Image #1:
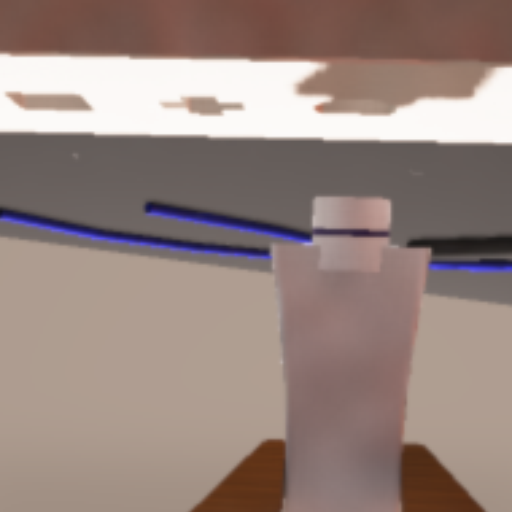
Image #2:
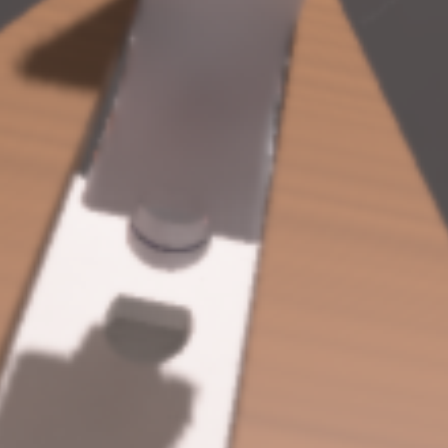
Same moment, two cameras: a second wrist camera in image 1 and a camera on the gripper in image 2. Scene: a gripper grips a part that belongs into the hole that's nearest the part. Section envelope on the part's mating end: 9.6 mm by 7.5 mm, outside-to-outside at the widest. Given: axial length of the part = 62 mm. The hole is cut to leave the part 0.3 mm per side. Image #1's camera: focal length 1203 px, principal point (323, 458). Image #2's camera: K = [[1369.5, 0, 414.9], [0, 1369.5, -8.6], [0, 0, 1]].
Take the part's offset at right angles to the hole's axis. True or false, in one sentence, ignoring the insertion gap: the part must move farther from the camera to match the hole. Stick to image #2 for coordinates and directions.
False, it must not move farther from the camera.
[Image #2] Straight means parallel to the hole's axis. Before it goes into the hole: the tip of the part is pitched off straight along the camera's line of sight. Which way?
Toward the lens
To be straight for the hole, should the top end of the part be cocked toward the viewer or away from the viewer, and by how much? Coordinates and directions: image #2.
Toward the viewer, 7°
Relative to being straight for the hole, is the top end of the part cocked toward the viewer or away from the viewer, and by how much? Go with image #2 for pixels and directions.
Away from the viewer, 7°
